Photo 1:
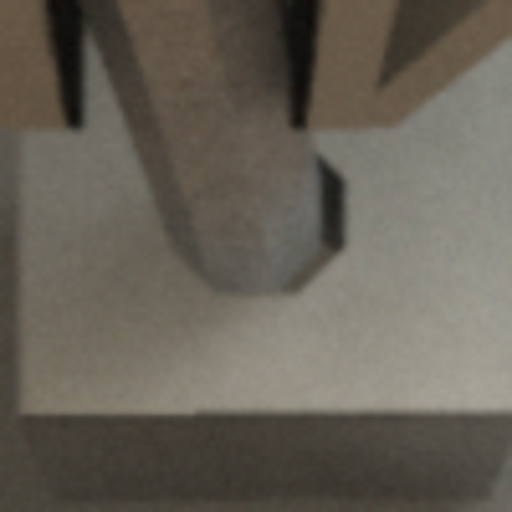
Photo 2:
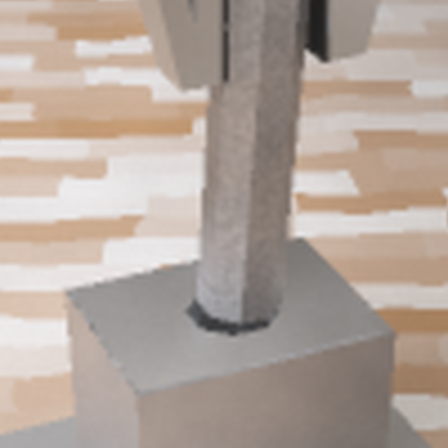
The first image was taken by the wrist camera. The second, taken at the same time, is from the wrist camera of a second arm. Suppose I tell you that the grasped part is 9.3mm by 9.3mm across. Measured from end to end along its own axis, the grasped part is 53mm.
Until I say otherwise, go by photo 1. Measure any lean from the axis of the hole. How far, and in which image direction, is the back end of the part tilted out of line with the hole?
3.9° to the left
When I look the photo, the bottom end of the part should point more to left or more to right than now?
left
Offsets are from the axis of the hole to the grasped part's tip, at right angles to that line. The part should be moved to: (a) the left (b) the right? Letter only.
b
